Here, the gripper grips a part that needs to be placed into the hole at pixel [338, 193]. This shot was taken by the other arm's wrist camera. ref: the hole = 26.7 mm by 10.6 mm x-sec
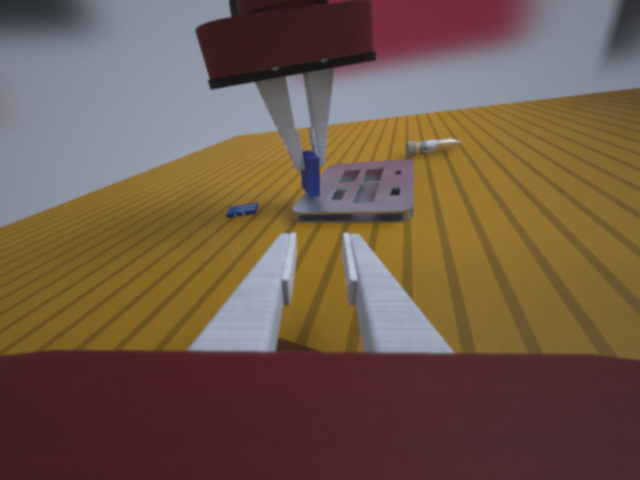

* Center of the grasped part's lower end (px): (310, 191)
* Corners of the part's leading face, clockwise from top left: (302, 187), (311, 186), (319, 196), (309, 197)
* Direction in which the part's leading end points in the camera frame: [0.03, 0.86, 0.51]
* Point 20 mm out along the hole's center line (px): (336, 171)
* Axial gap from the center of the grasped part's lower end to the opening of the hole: 3.3 mm
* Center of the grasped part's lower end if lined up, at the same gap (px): (338, 189)
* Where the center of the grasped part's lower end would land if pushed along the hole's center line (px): (311, 195)
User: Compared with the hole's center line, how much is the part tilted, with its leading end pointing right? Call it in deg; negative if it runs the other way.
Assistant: -6.7
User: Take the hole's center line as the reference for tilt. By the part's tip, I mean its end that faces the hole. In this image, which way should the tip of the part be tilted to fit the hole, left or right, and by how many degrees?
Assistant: Right, 6.7 degrees
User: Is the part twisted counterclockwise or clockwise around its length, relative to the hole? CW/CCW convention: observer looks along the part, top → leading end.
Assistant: Counterclockwise
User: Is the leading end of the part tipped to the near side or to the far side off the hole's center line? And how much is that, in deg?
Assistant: 2.2 degrees to the far side
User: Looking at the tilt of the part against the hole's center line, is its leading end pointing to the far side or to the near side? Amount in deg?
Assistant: 2.2 degrees to the far side
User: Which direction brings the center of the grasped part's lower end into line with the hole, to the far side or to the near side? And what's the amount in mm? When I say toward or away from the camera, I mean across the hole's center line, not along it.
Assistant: Unclear from this view: somewhere between 7.0 mm to the near side and 4.0 mm to the far side. I'd look again from closer, or from another side.
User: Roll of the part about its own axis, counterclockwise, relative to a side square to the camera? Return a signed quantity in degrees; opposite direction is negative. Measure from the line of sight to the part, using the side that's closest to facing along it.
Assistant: 15.1
